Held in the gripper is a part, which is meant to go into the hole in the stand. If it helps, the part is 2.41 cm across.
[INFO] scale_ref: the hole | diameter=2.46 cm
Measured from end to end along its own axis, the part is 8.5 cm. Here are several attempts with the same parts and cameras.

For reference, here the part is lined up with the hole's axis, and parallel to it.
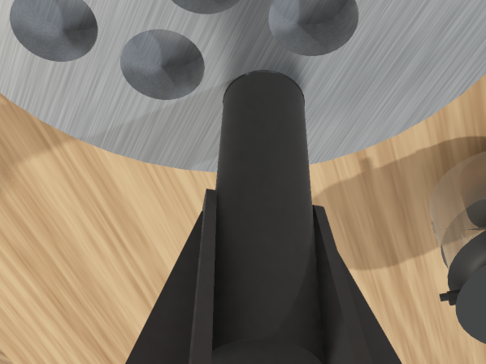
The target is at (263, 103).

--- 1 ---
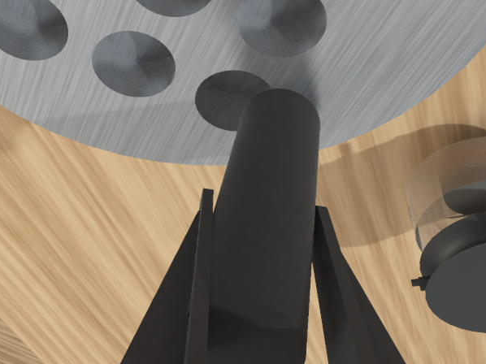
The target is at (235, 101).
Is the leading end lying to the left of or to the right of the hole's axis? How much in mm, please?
right, 14 mm

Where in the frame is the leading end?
(280, 124)

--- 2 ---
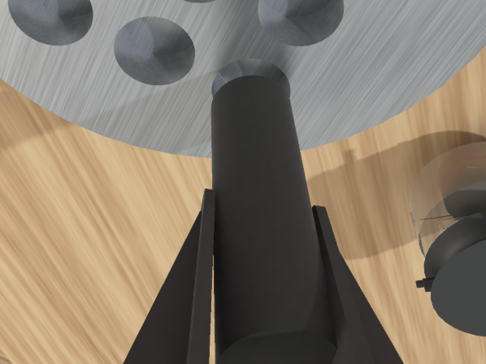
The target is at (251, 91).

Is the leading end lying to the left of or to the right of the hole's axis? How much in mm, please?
0 mm

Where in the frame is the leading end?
(250, 109)

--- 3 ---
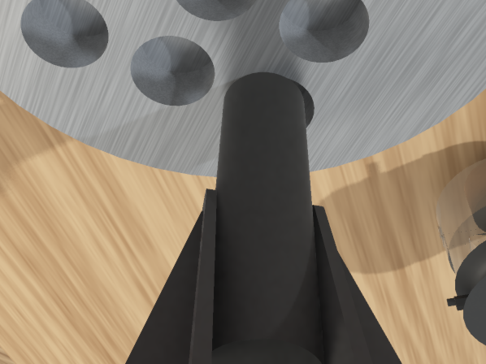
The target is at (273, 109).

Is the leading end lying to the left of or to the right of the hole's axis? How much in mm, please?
left, 3 mm

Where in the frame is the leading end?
(263, 105)
